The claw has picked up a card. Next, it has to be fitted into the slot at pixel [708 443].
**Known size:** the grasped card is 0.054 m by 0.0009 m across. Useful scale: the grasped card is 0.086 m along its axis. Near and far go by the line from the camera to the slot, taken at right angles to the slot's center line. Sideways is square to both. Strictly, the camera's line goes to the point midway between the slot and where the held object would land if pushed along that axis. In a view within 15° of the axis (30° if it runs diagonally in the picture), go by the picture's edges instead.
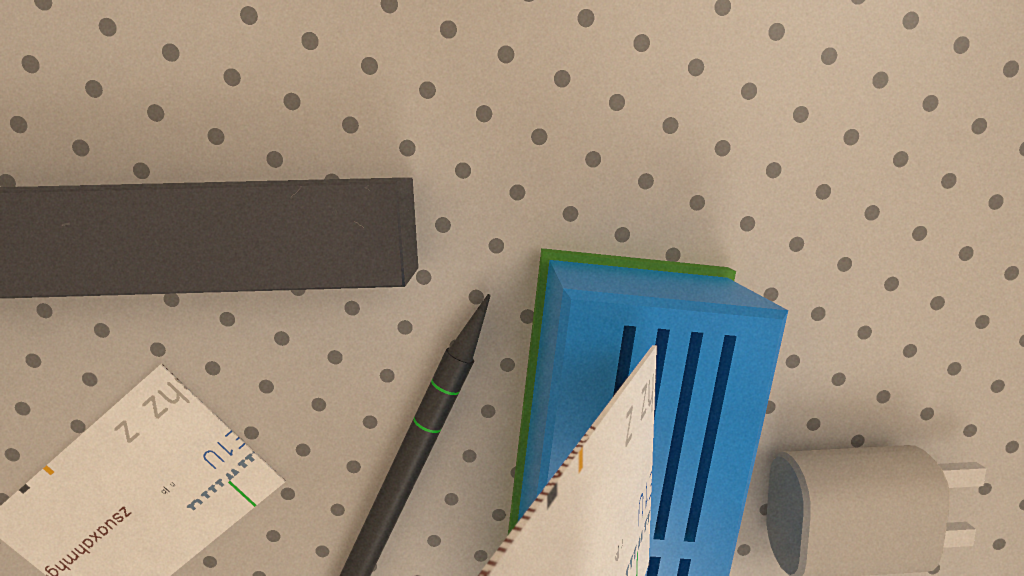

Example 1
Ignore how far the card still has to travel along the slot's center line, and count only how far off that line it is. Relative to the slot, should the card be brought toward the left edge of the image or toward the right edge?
It should be brought toward the right edge.

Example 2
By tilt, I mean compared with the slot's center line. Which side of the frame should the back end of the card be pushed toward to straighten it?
Right

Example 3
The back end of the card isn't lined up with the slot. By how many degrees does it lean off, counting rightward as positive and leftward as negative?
-21°

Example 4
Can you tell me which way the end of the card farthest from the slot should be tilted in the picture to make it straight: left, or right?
Right

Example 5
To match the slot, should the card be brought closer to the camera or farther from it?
Farther

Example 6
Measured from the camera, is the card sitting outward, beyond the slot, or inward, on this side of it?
Inward

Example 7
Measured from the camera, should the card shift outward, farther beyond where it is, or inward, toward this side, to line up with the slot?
Outward

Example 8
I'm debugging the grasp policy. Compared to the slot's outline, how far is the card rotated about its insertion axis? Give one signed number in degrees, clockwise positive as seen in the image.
-7°

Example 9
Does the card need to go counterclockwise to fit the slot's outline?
No

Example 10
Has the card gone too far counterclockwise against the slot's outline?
Yes

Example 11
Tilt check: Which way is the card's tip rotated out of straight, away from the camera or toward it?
The tip is rotated 16° away from the camera.

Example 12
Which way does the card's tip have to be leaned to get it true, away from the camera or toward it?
Toward

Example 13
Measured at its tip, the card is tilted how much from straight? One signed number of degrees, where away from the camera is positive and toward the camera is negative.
+16°
